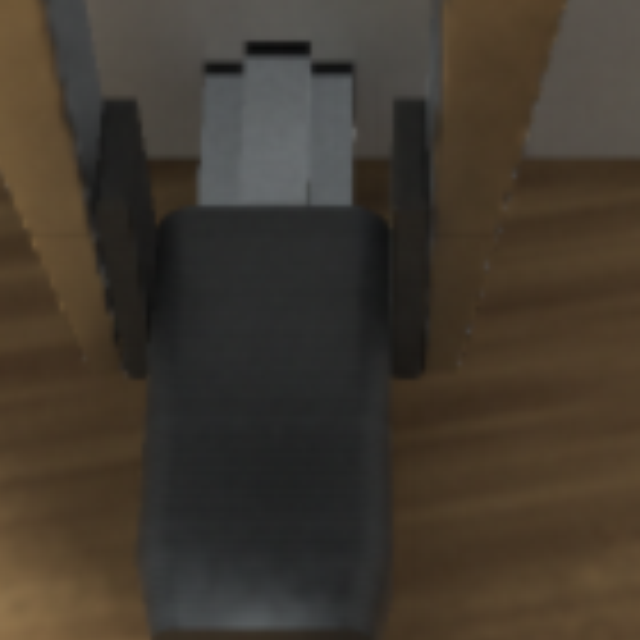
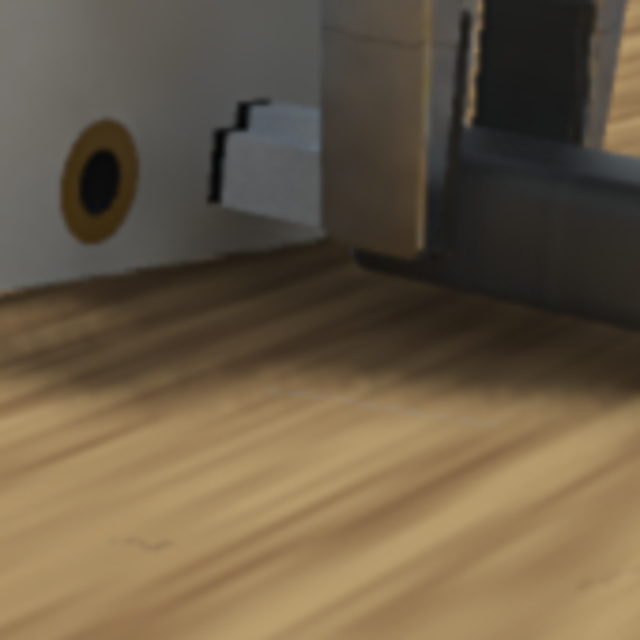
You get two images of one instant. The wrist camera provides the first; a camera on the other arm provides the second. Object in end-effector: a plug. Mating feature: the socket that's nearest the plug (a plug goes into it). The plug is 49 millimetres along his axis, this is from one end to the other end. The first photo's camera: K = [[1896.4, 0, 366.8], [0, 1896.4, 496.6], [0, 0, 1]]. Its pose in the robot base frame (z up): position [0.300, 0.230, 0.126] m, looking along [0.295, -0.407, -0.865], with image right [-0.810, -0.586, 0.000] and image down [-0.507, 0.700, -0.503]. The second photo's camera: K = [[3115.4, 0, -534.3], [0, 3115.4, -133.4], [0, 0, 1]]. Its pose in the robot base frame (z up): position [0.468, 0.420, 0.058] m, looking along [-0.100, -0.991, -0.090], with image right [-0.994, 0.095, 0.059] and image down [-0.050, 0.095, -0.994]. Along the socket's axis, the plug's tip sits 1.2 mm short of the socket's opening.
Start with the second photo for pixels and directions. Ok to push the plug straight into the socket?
Yes. It's lined up and straight, so push it straight in.
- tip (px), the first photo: (280, 102)
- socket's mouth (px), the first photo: (279, 91)
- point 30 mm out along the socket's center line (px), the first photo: (271, 404)
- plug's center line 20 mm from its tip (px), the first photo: (274, 305)
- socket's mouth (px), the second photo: (248, 161)
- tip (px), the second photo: (260, 164)
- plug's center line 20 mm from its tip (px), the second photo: (457, 204)
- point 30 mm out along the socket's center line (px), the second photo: (551, 224)
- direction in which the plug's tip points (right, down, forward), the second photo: [-0.66, -0.10, 0.74]
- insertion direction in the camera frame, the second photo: [-0.66, -0.11, 0.74]
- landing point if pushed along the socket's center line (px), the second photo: (249, 161)
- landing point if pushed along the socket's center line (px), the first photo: (280, 91)
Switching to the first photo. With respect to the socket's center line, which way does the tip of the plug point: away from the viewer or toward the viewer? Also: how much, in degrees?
0.1° away
